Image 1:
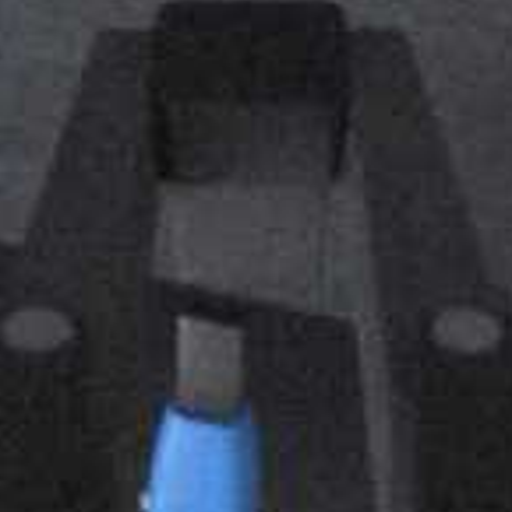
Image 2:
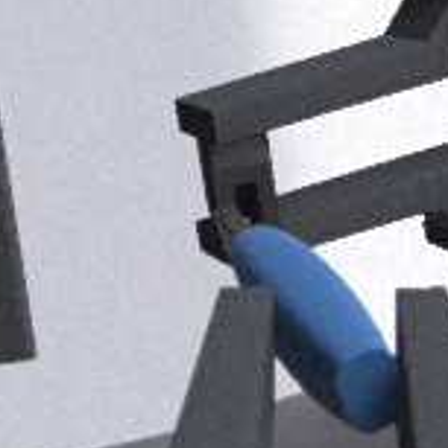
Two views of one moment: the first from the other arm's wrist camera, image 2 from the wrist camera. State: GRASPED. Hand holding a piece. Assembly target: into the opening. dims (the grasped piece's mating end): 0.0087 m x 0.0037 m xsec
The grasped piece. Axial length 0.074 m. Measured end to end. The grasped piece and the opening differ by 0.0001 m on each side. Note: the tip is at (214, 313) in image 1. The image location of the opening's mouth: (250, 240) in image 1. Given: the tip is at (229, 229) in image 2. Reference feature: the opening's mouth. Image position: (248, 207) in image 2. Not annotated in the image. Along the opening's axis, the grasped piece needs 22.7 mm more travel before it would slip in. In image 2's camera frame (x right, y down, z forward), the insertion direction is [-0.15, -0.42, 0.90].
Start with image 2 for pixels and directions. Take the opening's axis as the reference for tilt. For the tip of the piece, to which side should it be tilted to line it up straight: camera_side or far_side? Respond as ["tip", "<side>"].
["tip", "camera_side"]
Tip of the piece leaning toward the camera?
No
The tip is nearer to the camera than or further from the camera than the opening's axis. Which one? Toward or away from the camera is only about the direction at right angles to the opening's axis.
nearer
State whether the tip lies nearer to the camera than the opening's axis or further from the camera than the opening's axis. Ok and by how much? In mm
5.1 mm nearer
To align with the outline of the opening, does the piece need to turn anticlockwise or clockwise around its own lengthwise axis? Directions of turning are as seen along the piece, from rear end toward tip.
clockwise
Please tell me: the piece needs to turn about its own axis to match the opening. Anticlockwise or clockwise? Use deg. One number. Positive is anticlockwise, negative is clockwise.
-12
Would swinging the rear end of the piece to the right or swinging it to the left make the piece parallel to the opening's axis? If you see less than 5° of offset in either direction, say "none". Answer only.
left
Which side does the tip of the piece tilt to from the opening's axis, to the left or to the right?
left
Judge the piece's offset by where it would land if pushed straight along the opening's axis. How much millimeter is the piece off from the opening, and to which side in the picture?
4.1 mm to the left
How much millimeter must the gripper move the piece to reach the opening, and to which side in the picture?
4.1 mm to the right
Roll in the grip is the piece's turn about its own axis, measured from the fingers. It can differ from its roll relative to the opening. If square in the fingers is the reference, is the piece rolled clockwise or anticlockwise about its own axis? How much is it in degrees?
19° anticlockwise
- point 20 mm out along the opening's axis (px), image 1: (250, 333)
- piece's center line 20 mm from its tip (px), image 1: (209, 409)
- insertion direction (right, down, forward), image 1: [0.00, -0.64, -0.77]
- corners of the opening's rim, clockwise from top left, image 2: (233, 186), (255, 182), (261, 227), (240, 231)
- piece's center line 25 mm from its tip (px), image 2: (267, 271)
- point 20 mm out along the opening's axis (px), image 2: (259, 244)
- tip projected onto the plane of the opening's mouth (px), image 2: (219, 187)
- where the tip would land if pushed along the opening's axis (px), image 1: (211, 208)
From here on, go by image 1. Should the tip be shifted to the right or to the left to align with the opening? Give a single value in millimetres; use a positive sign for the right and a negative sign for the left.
4.5
